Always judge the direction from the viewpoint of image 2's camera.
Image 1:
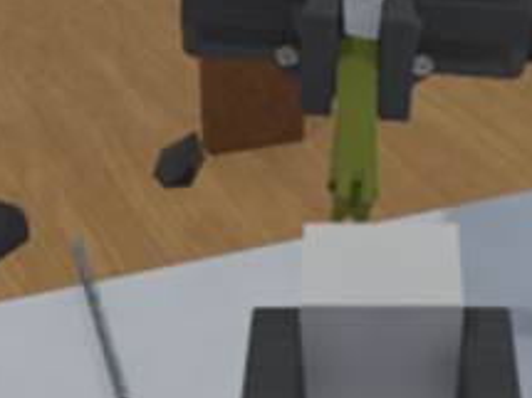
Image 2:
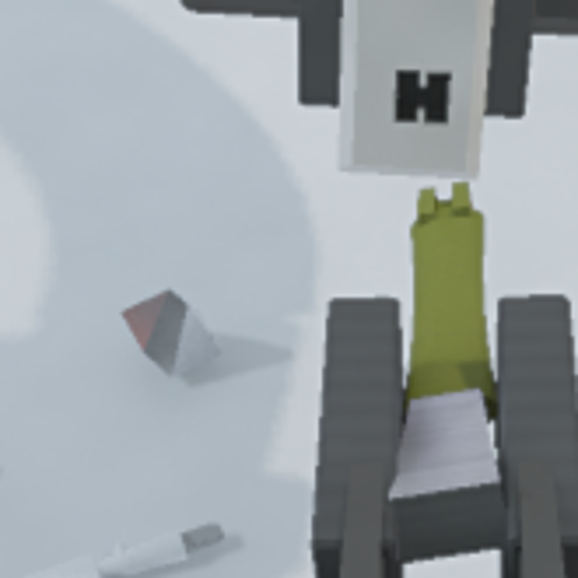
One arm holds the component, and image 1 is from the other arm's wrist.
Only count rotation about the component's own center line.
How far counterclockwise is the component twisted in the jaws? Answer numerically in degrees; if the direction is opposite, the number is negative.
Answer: 10
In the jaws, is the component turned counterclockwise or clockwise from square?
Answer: Counterclockwise
